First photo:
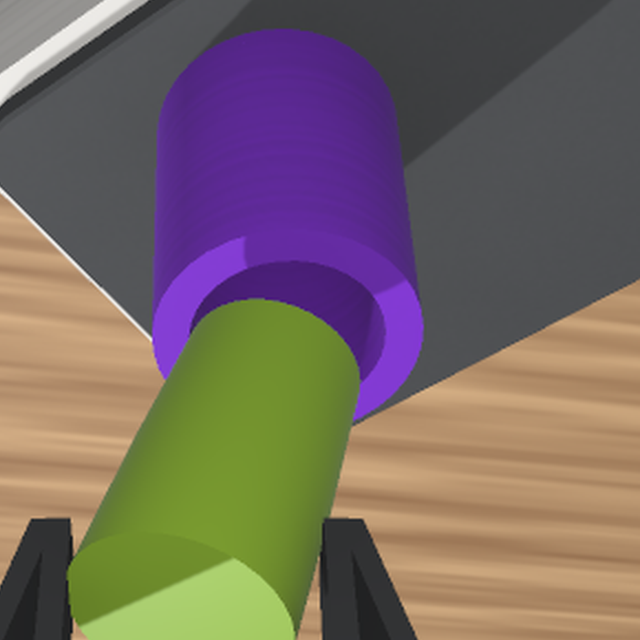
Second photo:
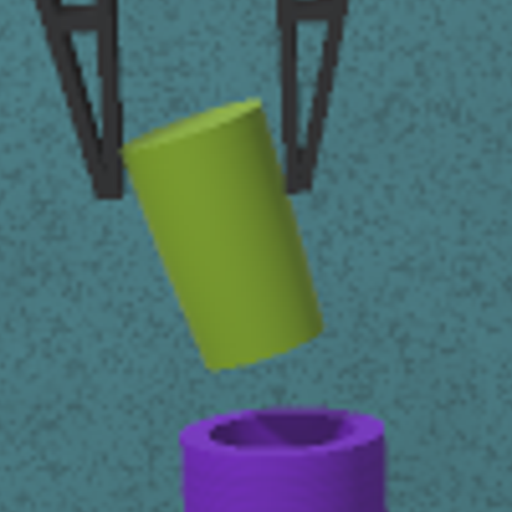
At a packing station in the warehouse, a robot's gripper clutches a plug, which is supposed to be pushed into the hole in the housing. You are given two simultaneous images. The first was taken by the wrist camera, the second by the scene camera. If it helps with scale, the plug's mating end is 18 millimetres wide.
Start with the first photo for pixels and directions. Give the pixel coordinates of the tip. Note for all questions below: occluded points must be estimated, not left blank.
(272, 371)
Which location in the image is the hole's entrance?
(287, 339)
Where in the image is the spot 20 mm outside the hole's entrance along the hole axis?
(294, 490)
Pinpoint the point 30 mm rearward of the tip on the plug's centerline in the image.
(178, 616)
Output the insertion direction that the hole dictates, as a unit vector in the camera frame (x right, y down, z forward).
[0.00, -0.78, 0.63]
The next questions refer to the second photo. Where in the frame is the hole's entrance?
(282, 431)
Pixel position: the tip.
(265, 346)
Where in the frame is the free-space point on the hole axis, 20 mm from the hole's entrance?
(275, 276)
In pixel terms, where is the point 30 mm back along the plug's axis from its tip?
(190, 125)
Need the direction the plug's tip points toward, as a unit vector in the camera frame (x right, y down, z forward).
[0.32, 0.93, 0.17]
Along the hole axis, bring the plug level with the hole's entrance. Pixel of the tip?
(268, 422)
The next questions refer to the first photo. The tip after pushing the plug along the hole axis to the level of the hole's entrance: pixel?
(269, 299)
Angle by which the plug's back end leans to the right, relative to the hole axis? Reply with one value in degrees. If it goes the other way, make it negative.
-16
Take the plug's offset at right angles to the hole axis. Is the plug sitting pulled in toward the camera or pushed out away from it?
Pulled in toward the camera, 5.1 mm.
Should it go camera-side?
No.
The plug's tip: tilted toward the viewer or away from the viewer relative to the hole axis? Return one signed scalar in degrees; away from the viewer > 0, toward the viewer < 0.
2
